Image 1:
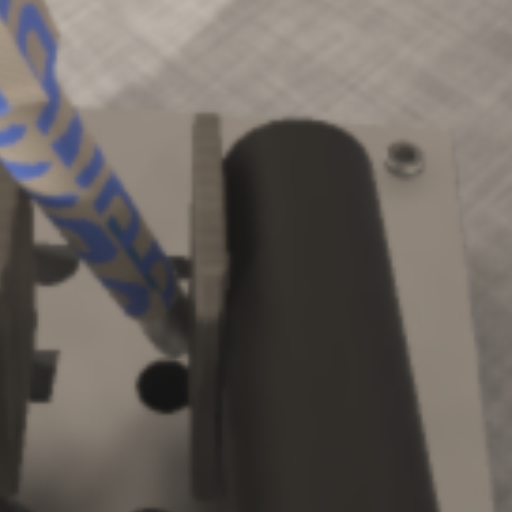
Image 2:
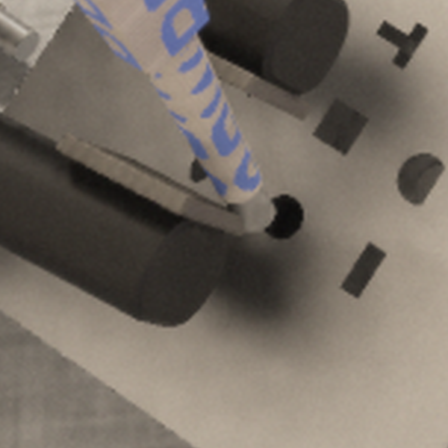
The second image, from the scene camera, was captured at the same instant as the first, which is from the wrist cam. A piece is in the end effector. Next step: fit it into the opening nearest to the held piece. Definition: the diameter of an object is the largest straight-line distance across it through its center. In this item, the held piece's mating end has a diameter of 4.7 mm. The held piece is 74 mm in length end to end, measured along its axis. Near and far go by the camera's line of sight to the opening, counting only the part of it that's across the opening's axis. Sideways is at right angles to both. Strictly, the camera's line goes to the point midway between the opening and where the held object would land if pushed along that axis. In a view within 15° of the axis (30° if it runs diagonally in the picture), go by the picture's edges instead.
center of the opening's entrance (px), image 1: [166, 385]
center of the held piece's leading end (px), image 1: [178, 332]
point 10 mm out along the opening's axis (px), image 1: [165, 312]
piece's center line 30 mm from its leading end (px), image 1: [36, 131]
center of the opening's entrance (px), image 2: [282, 217]
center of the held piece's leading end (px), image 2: [256, 215]
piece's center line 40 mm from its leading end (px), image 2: [153, 19]
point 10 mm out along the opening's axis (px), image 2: [251, 201]
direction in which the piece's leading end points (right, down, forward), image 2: [0.14, 0.65, 0.74]
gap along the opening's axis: 7.2 mm
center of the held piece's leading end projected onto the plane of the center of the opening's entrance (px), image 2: [278, 226]
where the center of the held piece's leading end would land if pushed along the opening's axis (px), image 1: [179, 384]
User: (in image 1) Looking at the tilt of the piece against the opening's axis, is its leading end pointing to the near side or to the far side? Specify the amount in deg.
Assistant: far side, 7°
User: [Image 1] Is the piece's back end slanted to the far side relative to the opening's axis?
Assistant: no
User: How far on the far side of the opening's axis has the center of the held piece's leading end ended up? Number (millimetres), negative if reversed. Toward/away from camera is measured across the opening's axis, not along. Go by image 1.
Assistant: 0.1
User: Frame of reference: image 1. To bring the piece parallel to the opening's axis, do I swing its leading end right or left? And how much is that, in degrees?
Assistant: left, 20°
